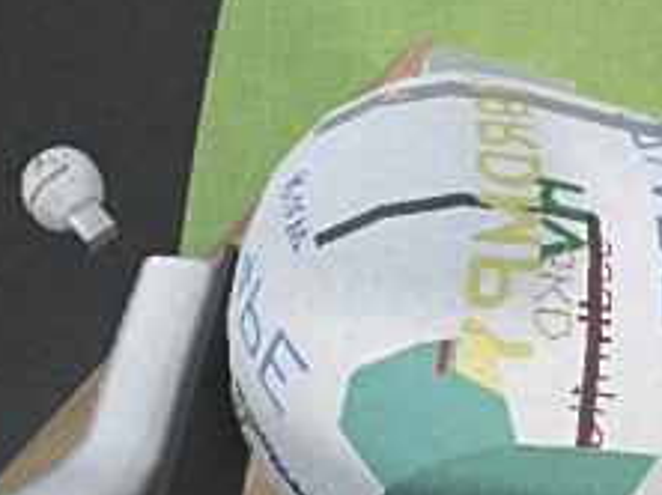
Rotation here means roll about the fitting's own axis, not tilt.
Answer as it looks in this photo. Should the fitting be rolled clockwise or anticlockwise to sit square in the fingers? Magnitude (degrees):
anticlockwise, 19.4°

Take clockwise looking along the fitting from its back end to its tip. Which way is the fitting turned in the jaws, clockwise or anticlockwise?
clockwise
